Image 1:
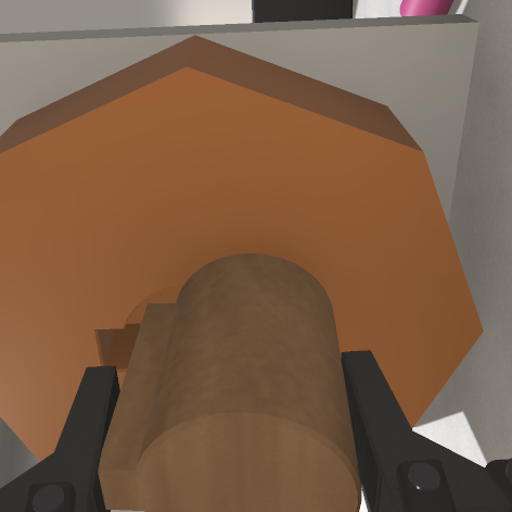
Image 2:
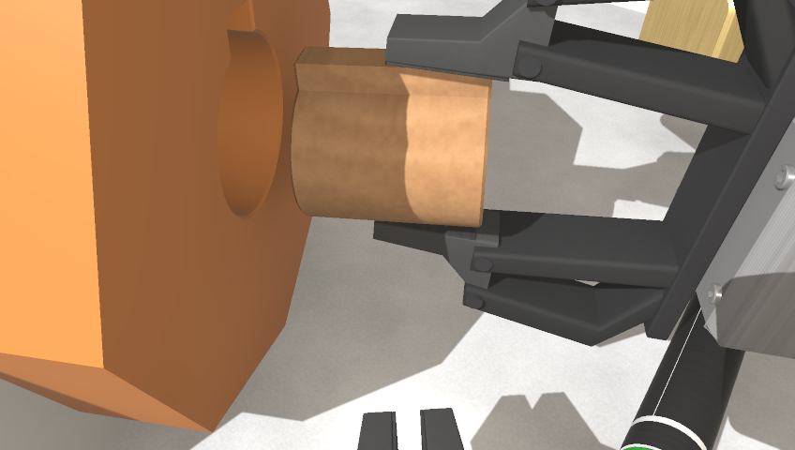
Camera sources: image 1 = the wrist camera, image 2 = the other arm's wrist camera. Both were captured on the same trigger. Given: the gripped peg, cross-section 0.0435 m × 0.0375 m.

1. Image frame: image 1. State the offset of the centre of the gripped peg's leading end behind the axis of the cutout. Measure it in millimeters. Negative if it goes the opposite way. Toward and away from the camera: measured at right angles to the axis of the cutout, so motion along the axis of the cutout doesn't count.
-16.7
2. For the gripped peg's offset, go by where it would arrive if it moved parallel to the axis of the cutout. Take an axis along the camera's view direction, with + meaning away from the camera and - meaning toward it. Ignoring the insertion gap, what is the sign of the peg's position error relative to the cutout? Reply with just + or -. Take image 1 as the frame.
-
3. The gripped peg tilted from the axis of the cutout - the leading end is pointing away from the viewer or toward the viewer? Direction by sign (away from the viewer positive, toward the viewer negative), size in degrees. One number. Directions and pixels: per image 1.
0
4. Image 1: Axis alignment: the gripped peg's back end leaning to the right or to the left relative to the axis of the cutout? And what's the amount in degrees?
Left, 4 degrees
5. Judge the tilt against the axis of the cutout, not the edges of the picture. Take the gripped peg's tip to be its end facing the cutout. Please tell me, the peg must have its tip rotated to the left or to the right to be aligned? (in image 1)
To the left.
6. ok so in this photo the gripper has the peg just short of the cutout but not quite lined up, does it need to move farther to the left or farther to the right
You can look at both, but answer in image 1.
farther to the left
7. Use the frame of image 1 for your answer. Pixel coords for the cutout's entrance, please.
(201, 348)
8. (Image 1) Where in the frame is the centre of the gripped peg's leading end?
(253, 318)
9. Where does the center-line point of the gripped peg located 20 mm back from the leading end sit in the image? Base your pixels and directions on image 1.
(250, 382)
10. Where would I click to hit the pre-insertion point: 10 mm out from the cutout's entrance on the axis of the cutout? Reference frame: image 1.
(199, 377)
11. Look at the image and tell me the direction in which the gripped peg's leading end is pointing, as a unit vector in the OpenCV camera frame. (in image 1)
[0.08, -0.44, 0.90]
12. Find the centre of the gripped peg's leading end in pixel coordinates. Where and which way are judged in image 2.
(310, 144)
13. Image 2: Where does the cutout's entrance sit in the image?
(254, 126)
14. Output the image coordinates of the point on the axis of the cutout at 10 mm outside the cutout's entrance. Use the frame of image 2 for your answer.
(297, 131)
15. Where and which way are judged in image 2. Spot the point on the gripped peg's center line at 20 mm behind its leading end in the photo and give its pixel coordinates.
(385, 148)
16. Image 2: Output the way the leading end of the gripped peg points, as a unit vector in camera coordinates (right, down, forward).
[-0.99, -0.07, 0.13]
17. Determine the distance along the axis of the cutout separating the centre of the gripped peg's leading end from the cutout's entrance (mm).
8.0 mm
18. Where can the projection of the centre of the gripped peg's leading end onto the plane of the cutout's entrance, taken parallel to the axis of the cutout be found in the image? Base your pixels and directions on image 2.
(280, 141)
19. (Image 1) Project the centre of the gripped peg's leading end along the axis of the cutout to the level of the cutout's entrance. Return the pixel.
(252, 297)
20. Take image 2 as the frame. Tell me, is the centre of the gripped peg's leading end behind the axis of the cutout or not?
Yes
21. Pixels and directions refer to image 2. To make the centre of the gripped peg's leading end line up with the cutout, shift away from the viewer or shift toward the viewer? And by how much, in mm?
Toward, 20.9 mm
